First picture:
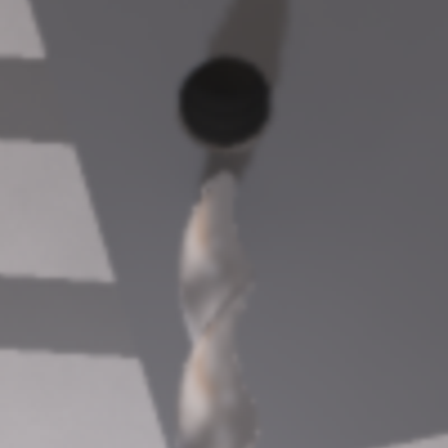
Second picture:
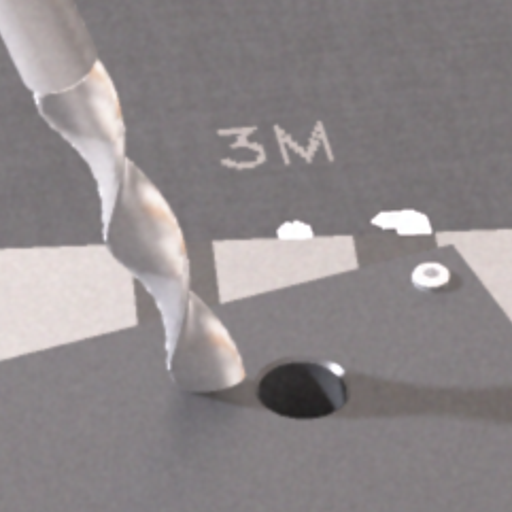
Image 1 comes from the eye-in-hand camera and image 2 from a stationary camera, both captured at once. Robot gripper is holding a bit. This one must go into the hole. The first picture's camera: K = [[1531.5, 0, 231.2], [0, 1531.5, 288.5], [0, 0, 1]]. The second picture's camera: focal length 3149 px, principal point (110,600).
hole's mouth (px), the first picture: (225,104)
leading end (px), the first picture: (216,198)
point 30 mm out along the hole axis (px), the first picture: (223,200)
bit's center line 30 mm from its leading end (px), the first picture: (218,402)
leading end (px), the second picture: (211,379)
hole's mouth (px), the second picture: (302,387)
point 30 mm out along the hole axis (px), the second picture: (312,173)
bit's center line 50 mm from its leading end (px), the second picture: (52,48)
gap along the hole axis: 1.5 mm
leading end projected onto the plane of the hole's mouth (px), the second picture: (211,389)
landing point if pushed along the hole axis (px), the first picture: (216,194)
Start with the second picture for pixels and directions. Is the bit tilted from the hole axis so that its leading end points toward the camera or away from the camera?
away
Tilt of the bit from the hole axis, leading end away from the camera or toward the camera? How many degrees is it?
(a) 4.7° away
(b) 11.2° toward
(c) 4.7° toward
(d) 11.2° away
a
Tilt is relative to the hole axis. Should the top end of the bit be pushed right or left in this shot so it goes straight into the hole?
Right.
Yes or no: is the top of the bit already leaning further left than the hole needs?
yes
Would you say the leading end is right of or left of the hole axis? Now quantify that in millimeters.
left, 10.3 mm
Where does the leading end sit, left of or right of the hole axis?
left
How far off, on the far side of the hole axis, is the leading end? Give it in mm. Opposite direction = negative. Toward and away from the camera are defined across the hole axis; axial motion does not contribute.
-0.9
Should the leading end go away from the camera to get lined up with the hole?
yes
